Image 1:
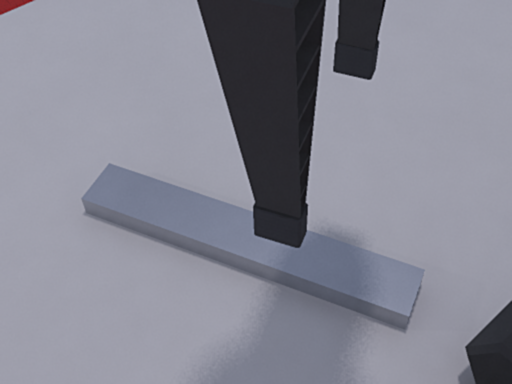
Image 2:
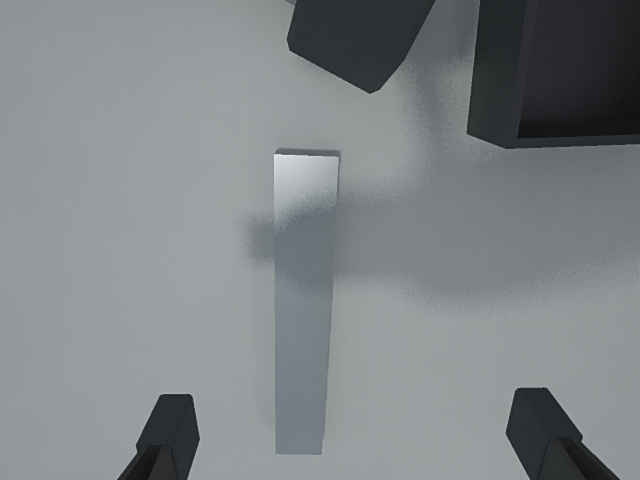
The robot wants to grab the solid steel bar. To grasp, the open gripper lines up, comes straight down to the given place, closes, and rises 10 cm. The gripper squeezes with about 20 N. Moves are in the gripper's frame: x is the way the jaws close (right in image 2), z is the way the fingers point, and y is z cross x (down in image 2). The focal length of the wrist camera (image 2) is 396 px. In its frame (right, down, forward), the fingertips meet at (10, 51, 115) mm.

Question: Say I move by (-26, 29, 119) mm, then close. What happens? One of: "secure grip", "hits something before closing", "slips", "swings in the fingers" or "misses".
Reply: secure grip
